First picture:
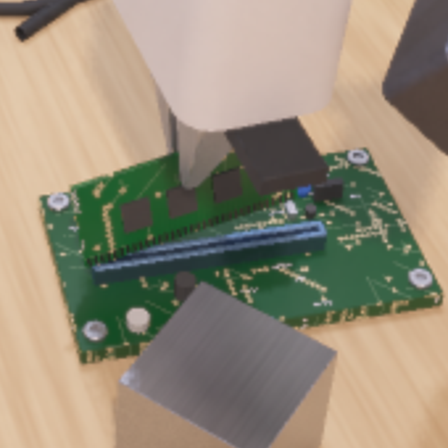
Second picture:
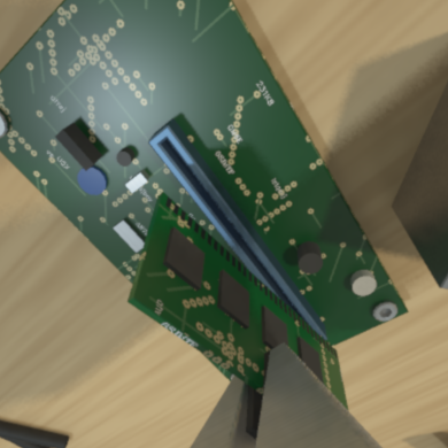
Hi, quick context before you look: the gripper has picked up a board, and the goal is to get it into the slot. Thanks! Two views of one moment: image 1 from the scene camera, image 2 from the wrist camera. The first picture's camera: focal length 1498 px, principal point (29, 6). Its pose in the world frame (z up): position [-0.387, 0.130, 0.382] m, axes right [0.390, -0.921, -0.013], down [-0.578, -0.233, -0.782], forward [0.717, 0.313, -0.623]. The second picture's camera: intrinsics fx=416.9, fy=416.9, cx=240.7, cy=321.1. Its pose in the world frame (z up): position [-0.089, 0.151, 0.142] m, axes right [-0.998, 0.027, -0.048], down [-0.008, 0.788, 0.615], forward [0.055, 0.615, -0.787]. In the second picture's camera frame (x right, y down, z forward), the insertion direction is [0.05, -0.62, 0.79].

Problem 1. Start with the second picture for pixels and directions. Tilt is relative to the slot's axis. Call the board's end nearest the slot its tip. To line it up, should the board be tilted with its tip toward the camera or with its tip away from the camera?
Tilt it 8° with its tip away from the camera.
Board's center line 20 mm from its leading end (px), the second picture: (264, 345)
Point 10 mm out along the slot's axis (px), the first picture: (212, 221)
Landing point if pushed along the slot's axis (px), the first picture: (191, 246)
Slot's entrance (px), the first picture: (209, 244)
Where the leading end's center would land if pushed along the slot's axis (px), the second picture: (262, 272)
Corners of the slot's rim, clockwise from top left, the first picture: (101, 258), (314, 225), (316, 230), (103, 263)
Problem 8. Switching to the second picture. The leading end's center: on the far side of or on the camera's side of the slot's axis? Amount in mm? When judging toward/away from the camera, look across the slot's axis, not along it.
Far side, 4.7 mm
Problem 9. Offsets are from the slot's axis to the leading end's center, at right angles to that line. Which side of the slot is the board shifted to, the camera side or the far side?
The far side, 4.7 mm.
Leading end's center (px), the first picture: (192, 231)
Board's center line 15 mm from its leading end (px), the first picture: (187, 195)
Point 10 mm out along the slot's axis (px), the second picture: (249, 276)
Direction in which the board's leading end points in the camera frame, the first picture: [0.15, 0.79, 0.60]
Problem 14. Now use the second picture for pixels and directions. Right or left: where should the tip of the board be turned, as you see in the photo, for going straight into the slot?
right
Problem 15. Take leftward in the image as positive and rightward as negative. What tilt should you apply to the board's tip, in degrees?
-2°
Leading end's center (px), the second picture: (262, 285)
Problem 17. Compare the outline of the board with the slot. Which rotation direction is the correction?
Clockwise
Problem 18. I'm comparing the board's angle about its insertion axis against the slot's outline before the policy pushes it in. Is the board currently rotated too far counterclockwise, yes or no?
Yes.
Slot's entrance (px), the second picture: (250, 256)
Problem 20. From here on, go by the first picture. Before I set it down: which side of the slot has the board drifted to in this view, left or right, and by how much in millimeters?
Left, 5.4 millimeters
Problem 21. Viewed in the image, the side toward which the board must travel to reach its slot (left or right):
Right
